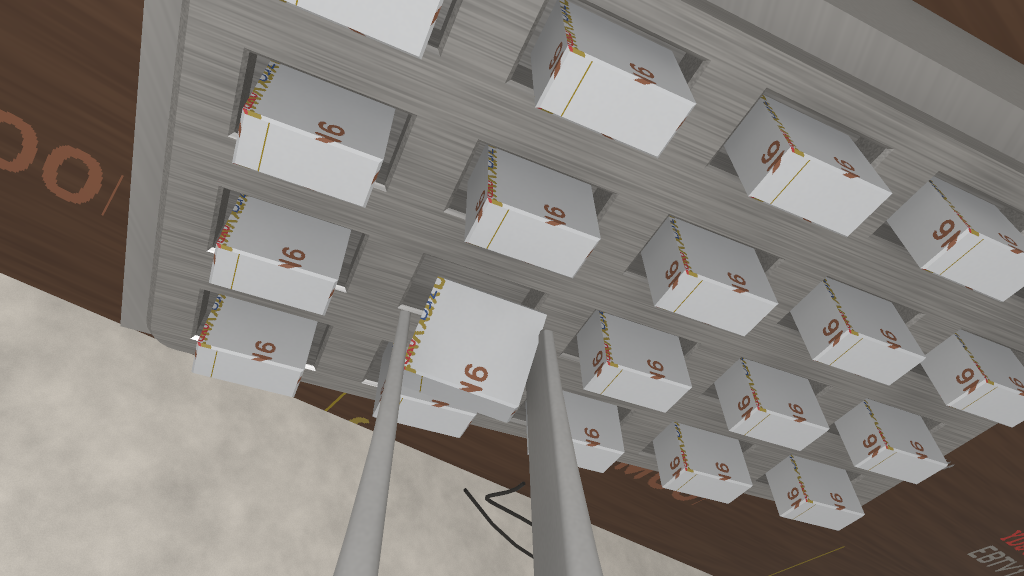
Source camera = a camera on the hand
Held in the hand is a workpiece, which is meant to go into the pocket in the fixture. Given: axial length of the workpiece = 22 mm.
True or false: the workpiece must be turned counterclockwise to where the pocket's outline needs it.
False
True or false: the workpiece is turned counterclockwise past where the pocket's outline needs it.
True
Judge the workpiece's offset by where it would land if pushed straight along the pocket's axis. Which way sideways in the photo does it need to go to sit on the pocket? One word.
left
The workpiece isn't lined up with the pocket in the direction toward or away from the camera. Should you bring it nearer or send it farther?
Farther
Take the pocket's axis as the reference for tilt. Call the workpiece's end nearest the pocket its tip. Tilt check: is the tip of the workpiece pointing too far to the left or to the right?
right
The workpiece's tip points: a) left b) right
b
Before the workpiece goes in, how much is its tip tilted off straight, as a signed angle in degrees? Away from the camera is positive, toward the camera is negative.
-18°
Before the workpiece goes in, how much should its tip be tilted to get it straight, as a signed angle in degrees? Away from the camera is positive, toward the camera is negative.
+18°
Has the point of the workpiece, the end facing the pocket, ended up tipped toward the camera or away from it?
Toward the camera
